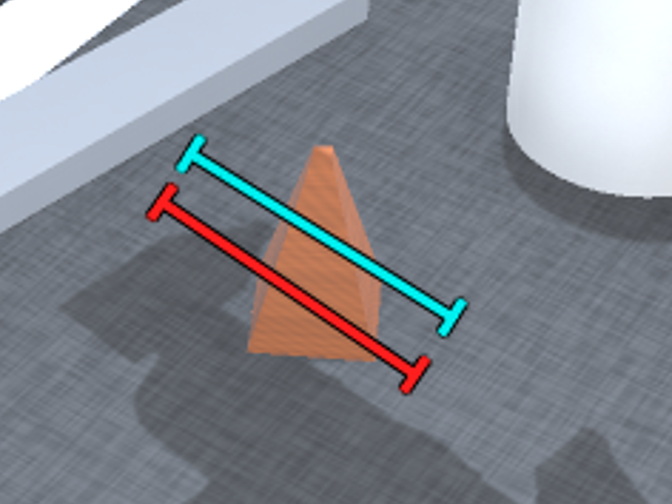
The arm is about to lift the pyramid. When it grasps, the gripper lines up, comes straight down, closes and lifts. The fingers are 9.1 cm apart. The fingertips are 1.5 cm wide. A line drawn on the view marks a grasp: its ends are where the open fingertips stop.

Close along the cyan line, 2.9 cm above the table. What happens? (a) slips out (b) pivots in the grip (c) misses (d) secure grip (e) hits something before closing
d
